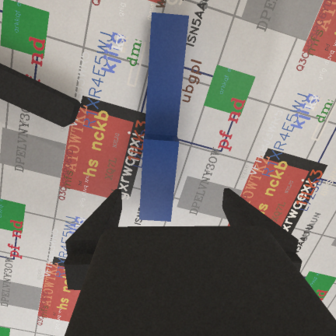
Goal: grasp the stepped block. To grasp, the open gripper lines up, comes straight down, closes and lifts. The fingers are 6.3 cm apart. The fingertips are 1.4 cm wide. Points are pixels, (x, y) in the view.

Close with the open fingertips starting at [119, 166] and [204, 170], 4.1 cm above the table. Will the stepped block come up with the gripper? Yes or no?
No
